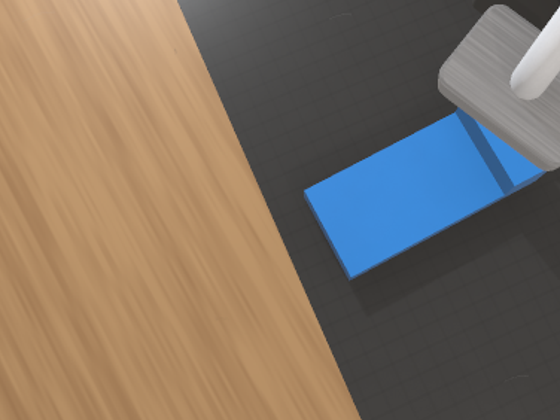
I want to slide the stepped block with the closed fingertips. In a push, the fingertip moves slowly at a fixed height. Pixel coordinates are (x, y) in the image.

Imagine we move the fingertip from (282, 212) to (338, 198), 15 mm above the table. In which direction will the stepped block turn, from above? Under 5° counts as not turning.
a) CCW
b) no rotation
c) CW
b
